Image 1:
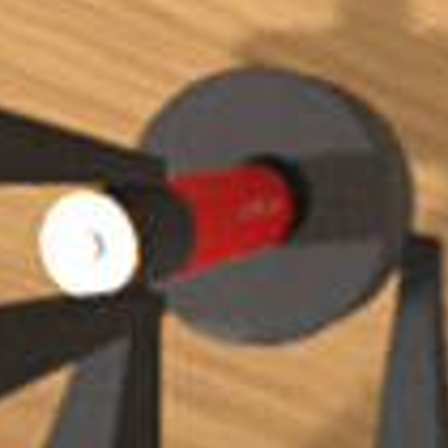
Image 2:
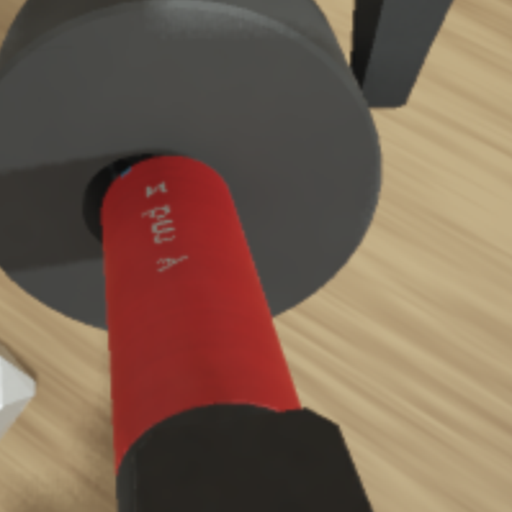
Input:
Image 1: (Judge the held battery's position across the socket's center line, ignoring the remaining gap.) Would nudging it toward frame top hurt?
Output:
No
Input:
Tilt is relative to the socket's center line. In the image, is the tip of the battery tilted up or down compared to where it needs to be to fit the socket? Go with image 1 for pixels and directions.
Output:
up
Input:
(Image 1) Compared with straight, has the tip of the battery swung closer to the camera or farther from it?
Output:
closer
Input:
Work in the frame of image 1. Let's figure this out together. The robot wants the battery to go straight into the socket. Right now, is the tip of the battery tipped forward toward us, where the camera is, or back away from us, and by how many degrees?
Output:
Forward toward us, 6.8 degrees.
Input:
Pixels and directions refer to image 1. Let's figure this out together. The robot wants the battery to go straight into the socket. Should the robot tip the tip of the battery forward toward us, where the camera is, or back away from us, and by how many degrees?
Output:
Back away from us, 6.8 degrees.
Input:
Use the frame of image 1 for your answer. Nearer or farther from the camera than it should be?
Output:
farther
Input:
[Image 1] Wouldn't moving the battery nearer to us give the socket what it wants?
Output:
Yes
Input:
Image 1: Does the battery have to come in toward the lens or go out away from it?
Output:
in
